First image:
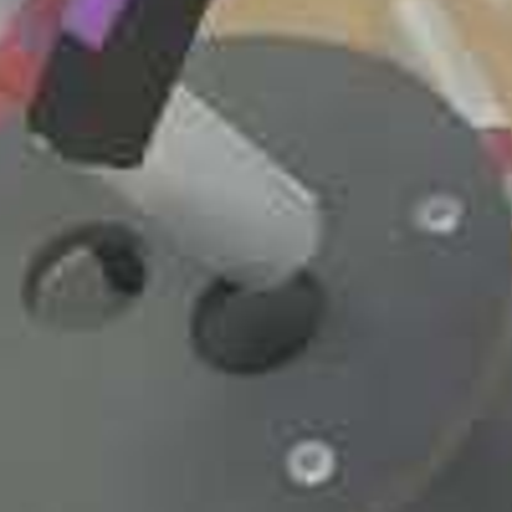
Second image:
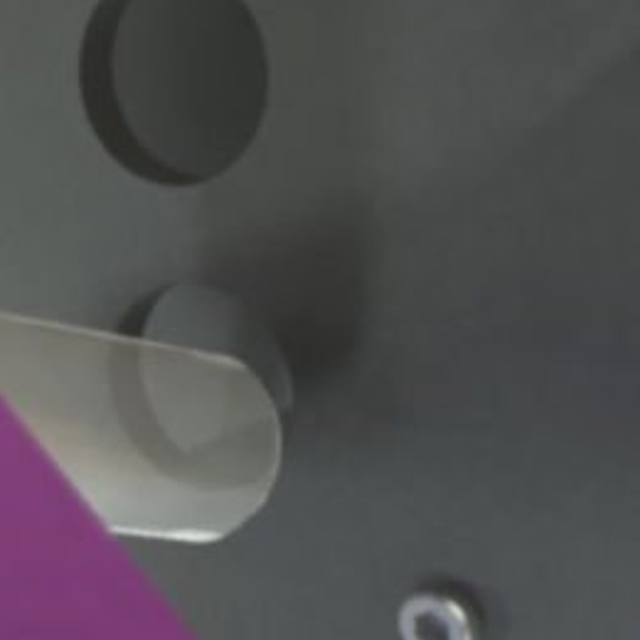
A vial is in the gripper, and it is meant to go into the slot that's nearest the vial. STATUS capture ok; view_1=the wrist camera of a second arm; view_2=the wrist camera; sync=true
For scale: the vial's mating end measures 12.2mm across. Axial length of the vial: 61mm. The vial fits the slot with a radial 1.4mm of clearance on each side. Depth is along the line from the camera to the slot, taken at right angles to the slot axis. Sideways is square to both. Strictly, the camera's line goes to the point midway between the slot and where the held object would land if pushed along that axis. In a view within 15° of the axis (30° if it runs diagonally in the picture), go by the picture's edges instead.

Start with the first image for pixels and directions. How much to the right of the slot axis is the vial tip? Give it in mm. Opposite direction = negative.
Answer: 5.3
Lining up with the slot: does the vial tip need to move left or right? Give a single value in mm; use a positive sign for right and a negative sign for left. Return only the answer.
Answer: -5.3
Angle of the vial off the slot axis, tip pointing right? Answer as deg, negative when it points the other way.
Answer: 21.4
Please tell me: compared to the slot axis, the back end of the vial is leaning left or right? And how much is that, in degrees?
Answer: left, 21.4 degrees
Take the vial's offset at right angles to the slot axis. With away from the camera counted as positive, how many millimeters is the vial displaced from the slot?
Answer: 2.4 mm
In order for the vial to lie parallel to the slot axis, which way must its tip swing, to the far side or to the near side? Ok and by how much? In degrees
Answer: far side, 7.8 degrees
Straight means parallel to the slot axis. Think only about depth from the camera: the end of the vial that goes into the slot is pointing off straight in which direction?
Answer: Toward the camera
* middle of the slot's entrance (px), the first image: (256, 316)
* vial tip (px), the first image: (279, 244)
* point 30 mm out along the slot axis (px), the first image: (173, 135)
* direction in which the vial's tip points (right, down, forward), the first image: [0.63, 0.53, 0.57]
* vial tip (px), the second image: (213, 448)
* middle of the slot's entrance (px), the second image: (196, 388)
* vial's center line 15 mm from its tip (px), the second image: (38, 422)
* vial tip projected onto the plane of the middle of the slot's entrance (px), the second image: (268, 424)
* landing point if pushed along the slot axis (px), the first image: (295, 280)
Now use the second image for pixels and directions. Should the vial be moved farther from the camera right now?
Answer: Yes
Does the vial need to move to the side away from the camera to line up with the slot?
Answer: Yes
